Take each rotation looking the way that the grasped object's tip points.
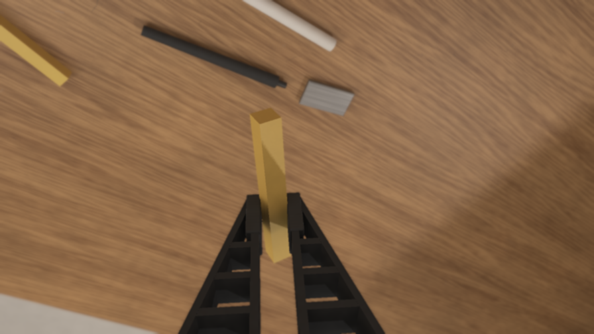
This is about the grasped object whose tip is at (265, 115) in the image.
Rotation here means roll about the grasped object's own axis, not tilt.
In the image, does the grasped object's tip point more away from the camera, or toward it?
toward
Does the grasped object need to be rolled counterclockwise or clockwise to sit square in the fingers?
counterclockwise
